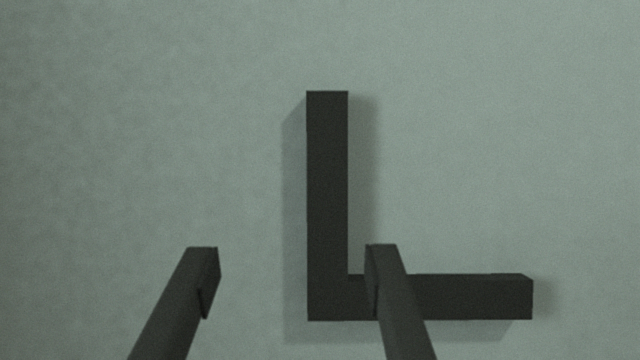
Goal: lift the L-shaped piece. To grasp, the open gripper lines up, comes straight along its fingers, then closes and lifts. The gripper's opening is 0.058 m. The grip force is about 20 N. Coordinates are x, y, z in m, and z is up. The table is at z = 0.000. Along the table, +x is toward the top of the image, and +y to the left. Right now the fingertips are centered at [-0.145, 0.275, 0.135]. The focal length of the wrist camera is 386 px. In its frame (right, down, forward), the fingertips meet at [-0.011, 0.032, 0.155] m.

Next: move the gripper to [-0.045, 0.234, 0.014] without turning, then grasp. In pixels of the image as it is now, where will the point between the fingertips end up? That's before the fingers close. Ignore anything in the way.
[361, 72]

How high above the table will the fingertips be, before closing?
0.014 m

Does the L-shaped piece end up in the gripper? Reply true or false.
false
